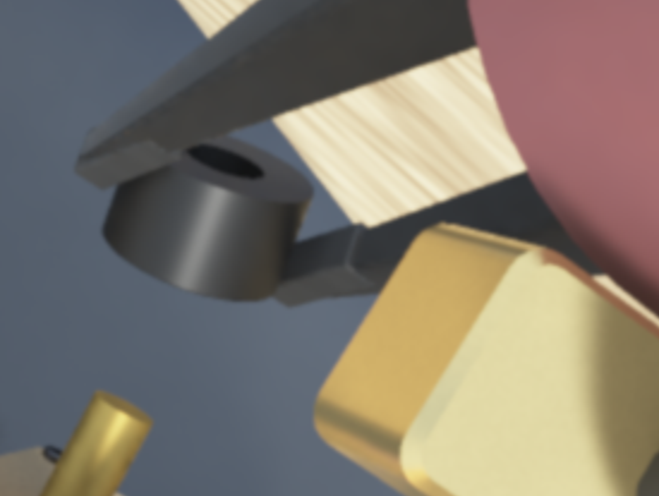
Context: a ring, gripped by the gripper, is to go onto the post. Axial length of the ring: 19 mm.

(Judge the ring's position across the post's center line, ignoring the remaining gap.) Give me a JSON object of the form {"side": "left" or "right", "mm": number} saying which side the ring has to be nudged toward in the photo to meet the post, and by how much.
{"side": "right", "mm": 2.3}
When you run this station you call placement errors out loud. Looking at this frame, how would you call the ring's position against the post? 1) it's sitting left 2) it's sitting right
1
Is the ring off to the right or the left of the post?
It's off to the left.
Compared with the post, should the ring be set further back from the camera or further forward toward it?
Further forward
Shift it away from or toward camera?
Toward
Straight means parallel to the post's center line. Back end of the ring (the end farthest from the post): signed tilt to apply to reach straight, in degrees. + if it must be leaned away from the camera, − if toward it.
13°
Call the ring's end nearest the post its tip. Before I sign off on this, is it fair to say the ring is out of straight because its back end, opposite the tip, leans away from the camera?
No
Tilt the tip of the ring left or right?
Left
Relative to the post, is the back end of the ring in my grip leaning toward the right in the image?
No
